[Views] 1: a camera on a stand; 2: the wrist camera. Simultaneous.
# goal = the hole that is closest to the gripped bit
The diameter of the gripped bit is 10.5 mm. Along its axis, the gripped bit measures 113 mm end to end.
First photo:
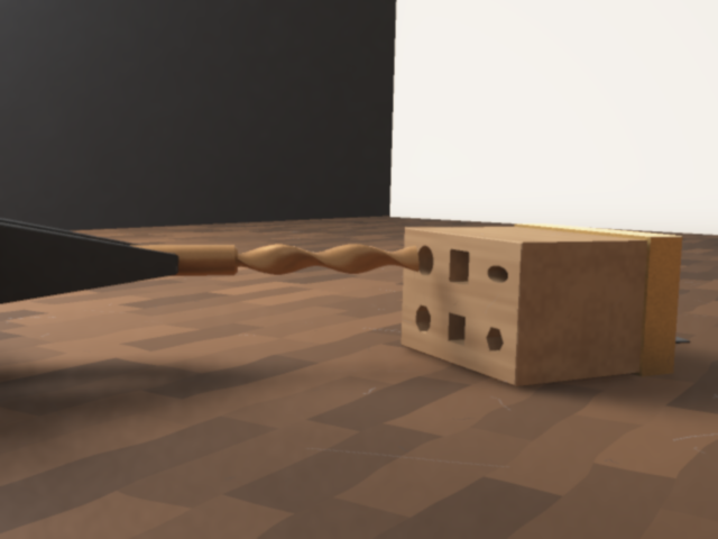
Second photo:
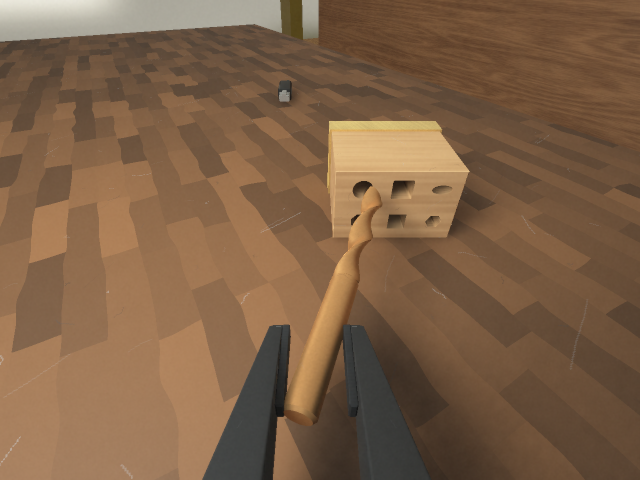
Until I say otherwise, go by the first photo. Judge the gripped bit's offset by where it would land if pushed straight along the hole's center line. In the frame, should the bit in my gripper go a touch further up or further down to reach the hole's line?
down
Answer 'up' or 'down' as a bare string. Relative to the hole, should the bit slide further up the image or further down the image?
down
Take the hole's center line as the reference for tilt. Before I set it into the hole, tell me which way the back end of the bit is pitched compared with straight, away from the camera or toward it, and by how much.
Away from the camera by 18.2°
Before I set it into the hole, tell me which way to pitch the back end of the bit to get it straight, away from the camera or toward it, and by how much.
Toward the camera by 18.2°
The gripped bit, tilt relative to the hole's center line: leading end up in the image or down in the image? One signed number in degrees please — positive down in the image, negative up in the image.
1.0
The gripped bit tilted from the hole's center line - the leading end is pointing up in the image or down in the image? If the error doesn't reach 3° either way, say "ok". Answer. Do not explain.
ok
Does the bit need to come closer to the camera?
No.
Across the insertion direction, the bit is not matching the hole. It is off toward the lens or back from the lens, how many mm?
Toward the lens, 5.5 mm.
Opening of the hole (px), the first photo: (425, 260)
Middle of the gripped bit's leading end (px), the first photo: (416, 258)
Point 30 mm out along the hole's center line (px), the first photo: (351, 262)
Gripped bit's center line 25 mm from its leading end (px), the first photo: (346, 259)
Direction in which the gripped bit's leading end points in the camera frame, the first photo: [0.99, -0.01, 0.17]
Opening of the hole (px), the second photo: (363, 190)
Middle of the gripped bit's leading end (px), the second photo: (375, 194)
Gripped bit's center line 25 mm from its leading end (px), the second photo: (365, 223)
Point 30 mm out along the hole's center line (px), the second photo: (370, 223)
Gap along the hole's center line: 6.9 mm
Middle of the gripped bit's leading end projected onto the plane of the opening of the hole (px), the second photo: (373, 187)
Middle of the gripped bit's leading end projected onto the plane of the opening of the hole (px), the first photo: (433, 258)
